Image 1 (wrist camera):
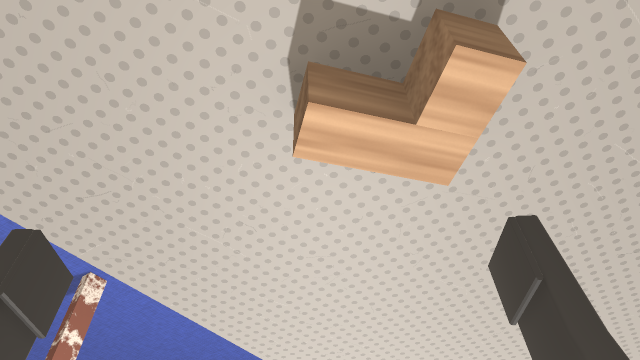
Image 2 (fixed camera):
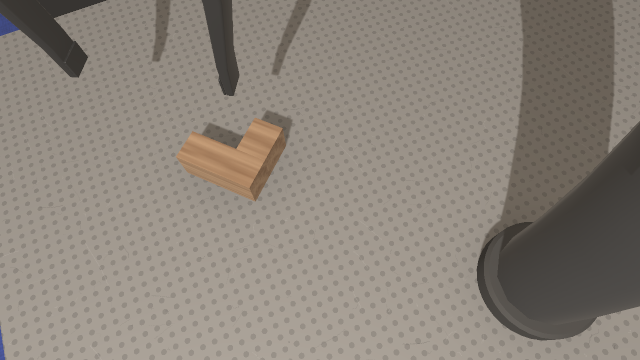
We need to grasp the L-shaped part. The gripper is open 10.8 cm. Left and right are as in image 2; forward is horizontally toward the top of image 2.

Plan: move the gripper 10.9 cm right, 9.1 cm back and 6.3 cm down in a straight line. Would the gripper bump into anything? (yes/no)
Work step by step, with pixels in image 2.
Path of the gripper's tip: (154, 75) to (307, 222)
Height above the table: 10.3 cm to 4.0 cm
Nothing is in the way.
Answer: no
